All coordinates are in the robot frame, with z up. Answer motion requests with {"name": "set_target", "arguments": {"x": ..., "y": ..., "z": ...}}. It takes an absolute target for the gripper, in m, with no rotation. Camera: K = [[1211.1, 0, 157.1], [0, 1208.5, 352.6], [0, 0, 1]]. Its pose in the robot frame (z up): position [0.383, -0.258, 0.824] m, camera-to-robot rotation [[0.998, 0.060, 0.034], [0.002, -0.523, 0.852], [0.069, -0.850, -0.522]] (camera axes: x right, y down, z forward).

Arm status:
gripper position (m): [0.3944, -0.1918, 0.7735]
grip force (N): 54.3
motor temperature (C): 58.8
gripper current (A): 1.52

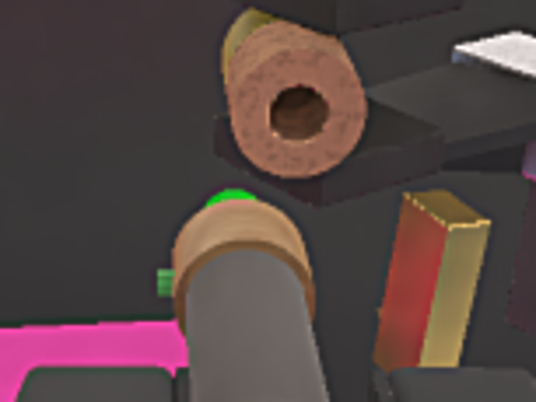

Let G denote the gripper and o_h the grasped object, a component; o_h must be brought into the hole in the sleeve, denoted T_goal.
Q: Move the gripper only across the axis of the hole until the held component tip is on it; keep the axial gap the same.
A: {"name": "set_target", "arguments": {"x": 0.4046, "y": -0.1917, "z": 0.7746}}
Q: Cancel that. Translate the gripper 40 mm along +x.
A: {"name": "set_target", "arguments": {"x": 0.4344, "y": -0.1918, "z": 0.7735}}
